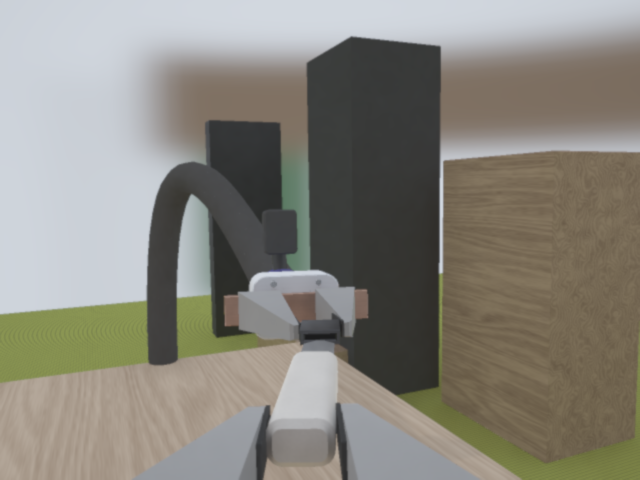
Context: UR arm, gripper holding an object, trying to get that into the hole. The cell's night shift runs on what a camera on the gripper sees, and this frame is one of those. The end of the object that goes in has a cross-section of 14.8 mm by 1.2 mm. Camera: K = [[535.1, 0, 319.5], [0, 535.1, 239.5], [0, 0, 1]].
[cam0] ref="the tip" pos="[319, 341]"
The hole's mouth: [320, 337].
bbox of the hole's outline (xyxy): [304, 334, 335, 340]
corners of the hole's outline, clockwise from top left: [304, 335], [335, 334], [335, 339], [304, 340]
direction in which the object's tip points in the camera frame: [0.04, -0.02, 1.00]
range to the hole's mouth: 28.8 cm

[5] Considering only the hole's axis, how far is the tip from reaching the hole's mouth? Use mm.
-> Hard to tell when looking along the axis: roughly 0 to 26 mm. A side view would settle it.
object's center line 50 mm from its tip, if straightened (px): [318, 367]
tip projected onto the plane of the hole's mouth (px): [320, 333]

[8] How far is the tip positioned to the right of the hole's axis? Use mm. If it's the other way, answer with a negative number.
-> 0.0

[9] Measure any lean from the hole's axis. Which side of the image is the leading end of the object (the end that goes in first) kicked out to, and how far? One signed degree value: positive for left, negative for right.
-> -1.8°

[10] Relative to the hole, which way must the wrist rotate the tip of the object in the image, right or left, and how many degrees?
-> Left, 1.8 degrees

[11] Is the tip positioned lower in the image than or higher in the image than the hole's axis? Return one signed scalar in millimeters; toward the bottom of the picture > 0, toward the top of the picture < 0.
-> -1.9

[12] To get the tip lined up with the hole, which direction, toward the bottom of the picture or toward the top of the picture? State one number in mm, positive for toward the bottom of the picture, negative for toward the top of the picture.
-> 1.9
